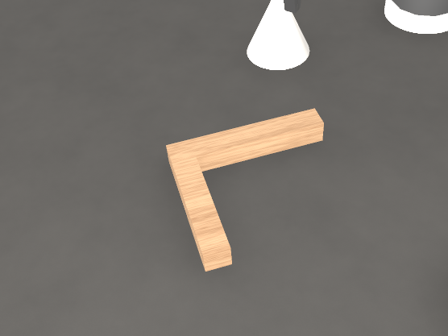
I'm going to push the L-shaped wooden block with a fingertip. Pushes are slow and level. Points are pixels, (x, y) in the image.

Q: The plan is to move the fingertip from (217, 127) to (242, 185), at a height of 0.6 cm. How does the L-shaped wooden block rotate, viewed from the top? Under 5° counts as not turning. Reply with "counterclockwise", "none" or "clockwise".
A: clockwise
